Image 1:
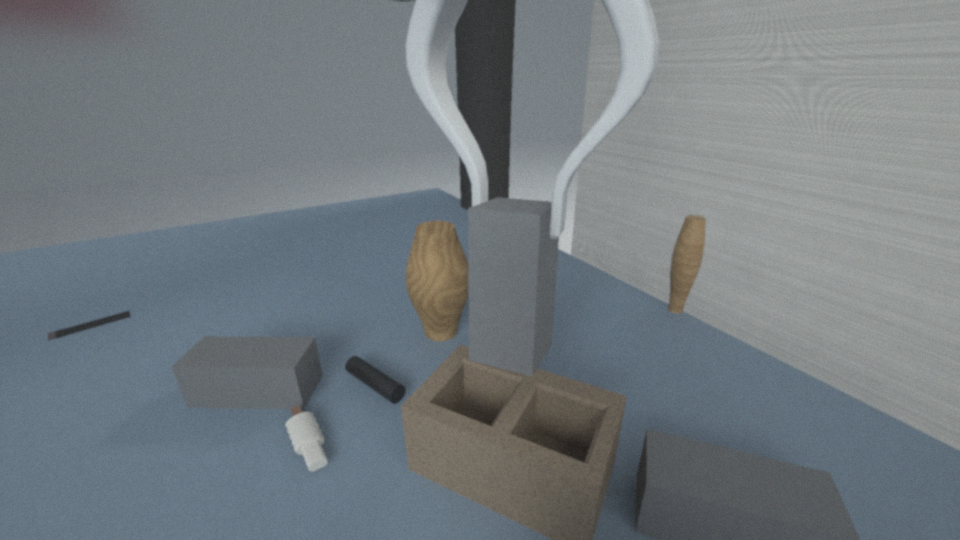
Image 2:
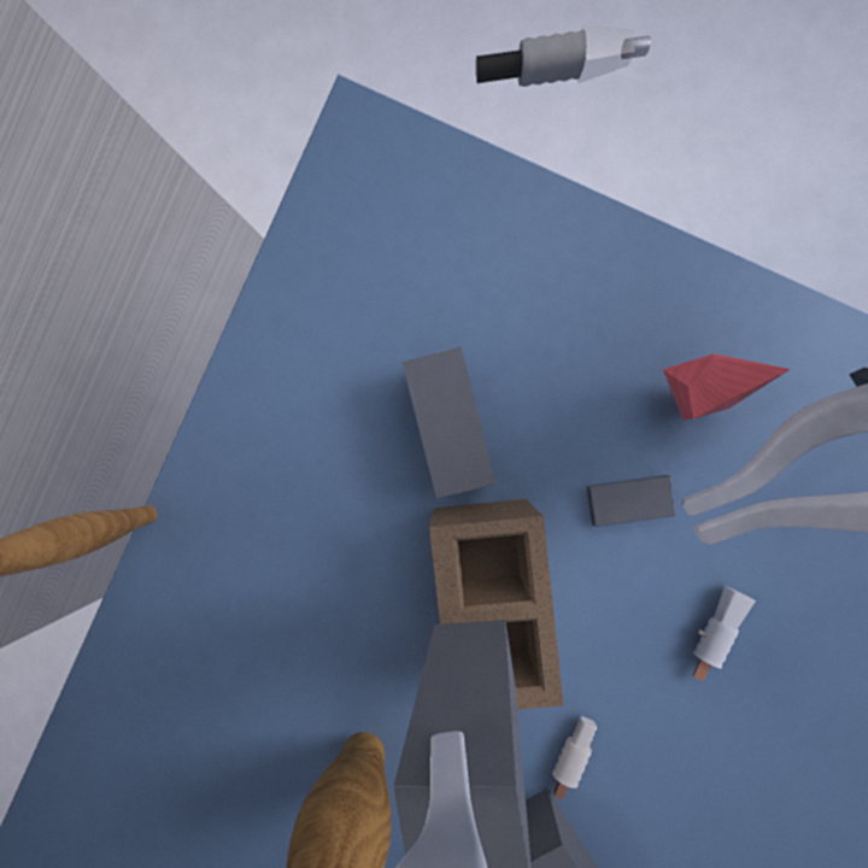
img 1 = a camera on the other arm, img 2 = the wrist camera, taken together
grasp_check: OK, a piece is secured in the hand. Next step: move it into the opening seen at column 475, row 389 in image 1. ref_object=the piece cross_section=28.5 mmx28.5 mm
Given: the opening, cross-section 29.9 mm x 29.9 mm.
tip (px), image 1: [511, 352]
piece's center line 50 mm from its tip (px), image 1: [515, 244]
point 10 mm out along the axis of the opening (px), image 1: [475, 371]
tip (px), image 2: [474, 655]
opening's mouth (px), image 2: [503, 658]
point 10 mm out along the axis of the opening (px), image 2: [506, 672]
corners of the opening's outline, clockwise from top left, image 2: [466, 627], [534, 621], [541, 688], [473, 693]
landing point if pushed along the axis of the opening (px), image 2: [472, 634]
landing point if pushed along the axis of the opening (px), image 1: [511, 380]
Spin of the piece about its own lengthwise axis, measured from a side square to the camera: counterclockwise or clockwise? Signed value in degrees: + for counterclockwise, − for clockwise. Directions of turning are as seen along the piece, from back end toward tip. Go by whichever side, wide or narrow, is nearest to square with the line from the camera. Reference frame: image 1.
-20
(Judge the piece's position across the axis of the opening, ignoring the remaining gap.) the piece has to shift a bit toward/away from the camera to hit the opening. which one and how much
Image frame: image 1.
toward, 6.2 mm
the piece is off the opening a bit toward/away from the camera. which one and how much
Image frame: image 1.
away, 6.2 mm
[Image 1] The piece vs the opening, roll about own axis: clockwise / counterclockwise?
counterclockwise
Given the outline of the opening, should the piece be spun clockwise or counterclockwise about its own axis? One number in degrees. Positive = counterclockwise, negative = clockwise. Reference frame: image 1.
-3
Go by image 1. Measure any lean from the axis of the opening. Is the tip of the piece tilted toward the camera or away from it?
toward
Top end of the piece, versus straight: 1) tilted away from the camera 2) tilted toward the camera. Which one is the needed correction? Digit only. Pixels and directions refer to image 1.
2
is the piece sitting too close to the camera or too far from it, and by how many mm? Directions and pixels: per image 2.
too close to the camera, 12.4 mm
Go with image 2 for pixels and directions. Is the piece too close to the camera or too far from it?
Too close
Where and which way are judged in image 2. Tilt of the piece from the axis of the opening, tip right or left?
right
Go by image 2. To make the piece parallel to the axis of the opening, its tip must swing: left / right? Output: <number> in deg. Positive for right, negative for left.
-6
